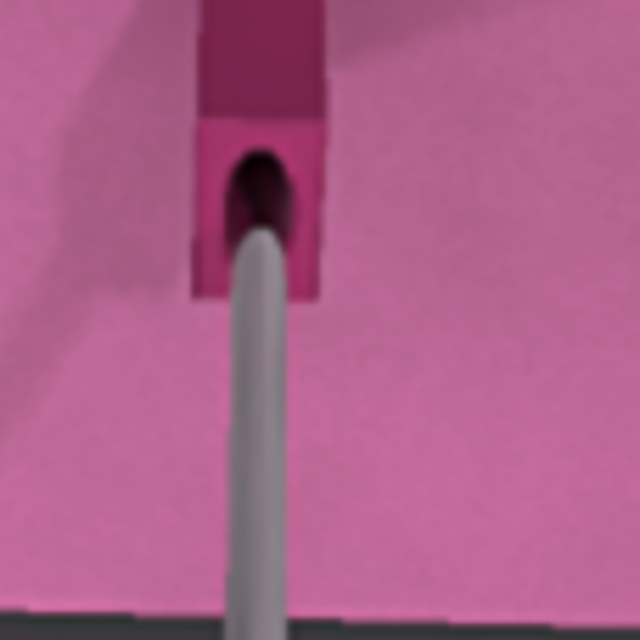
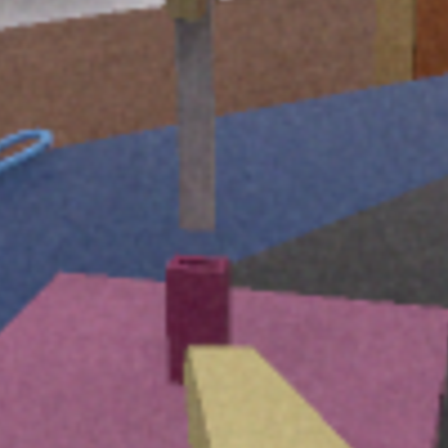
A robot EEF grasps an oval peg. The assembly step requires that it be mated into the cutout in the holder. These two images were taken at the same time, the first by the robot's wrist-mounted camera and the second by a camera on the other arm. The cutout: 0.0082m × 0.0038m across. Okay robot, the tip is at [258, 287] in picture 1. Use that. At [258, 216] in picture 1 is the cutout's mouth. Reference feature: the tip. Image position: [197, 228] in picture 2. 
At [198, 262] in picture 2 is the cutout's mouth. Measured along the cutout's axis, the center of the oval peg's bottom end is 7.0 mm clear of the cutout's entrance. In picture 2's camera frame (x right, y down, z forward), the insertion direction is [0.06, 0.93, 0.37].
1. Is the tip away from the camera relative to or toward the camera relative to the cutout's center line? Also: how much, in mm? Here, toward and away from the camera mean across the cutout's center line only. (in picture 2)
0 mm
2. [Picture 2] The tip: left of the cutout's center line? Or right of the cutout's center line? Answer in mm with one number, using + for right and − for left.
0
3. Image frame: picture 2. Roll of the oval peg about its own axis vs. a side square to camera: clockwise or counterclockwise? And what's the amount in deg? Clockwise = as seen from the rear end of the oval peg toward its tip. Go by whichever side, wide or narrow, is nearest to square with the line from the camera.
Hard to tell from this view: somewhere between 38 degrees clockwise and 18 degrees counterclockwise. A closer look or another angle would help.
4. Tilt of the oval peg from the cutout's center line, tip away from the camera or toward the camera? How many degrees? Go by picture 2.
0 degrees
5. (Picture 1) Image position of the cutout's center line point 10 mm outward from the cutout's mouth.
[258, 321]
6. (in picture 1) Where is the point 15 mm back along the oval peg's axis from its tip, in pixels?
[256, 460]
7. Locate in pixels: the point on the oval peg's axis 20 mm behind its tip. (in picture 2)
[195, 127]
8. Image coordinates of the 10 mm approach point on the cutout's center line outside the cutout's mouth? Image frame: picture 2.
[197, 213]
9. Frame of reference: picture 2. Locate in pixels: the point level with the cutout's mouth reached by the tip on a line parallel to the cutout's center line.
[198, 262]
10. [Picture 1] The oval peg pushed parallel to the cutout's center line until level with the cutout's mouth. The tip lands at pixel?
[258, 215]
